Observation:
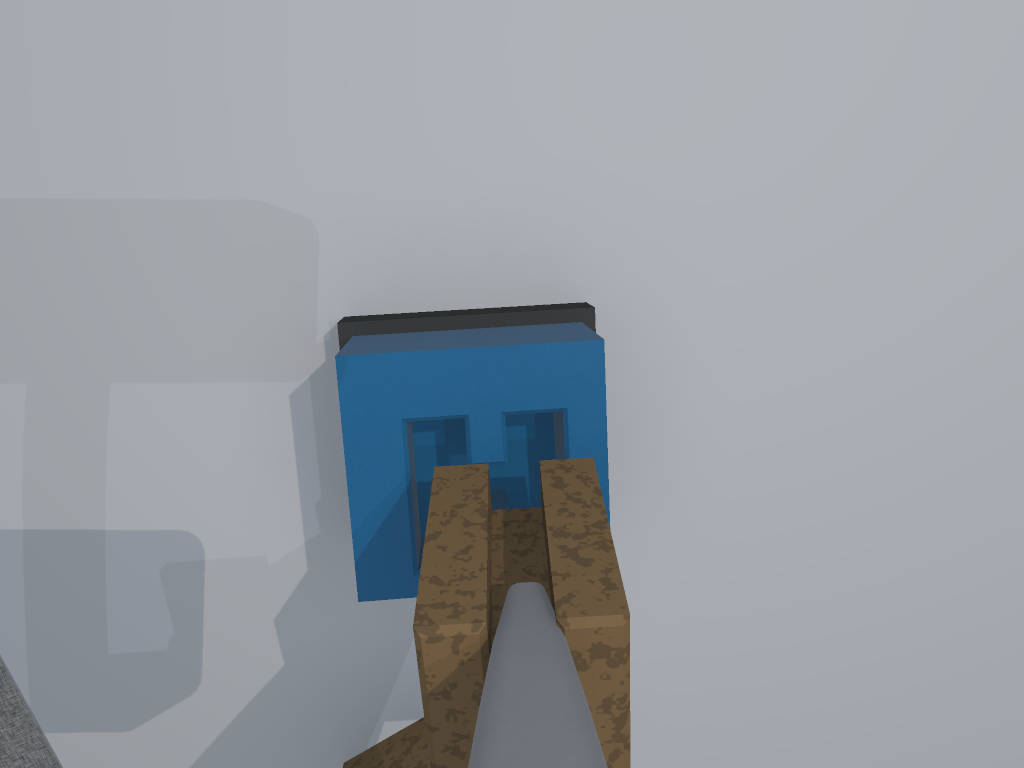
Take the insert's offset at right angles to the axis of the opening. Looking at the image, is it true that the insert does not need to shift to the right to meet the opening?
Yes
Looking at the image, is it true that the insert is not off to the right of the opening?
No
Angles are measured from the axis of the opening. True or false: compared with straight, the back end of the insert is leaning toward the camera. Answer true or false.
false
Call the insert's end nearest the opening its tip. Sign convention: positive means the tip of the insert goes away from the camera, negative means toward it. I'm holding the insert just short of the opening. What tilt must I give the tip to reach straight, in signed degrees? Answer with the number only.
11
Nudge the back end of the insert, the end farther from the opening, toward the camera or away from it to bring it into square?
Toward the camera
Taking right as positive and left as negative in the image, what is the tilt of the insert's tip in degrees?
5°
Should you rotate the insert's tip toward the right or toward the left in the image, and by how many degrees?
Toward the left, 5°
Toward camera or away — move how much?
6.2 mm toward the camera.
